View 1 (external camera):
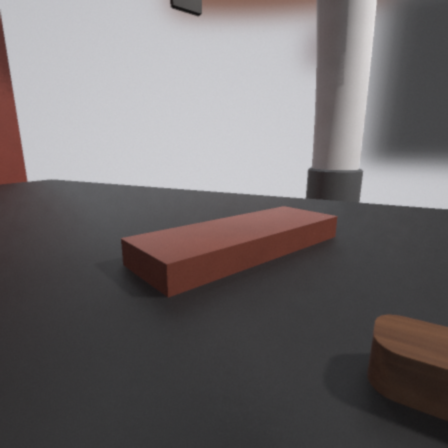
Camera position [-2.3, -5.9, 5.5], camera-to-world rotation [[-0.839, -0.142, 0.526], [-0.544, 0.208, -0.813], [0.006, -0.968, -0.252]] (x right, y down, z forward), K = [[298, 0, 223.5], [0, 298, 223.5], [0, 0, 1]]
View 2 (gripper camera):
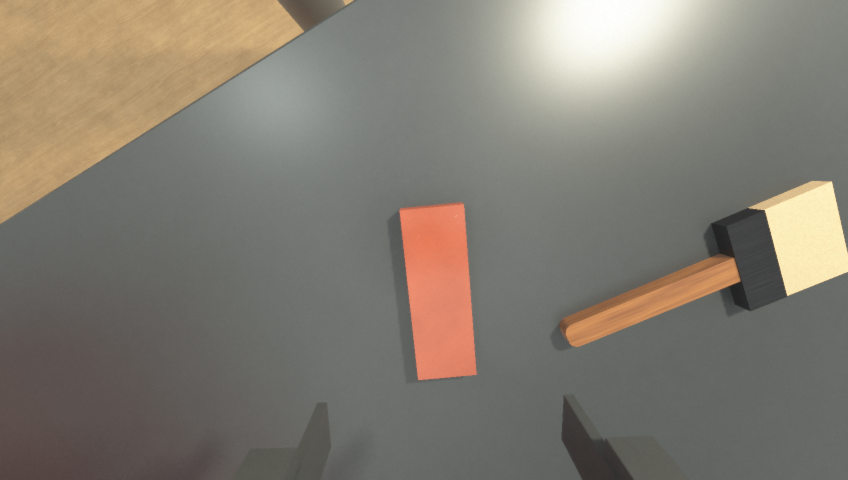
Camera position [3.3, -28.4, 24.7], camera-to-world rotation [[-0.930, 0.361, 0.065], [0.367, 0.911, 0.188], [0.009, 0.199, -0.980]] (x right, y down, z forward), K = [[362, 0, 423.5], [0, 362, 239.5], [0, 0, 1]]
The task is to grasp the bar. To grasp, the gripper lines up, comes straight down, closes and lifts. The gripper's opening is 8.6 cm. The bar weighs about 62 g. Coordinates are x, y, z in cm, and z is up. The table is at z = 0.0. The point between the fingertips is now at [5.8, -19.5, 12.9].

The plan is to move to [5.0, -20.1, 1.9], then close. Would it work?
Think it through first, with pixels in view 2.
Open fingertips: [378, 296] and [507, 292]
Their height above the table: 1.9 cm
Way in: clear.
Between the pads: nothing. They close 0.6 cm short of it.
Answer: No

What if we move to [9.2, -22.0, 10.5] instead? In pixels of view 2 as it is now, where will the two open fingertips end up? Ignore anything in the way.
[246, 361] and [447, 355]

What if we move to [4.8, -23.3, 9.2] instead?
[335, 289] and [526, 283]

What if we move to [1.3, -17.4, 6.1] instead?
[448, 341] and [603, 336]

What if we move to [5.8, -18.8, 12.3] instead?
[341, 427] and [561, 420]
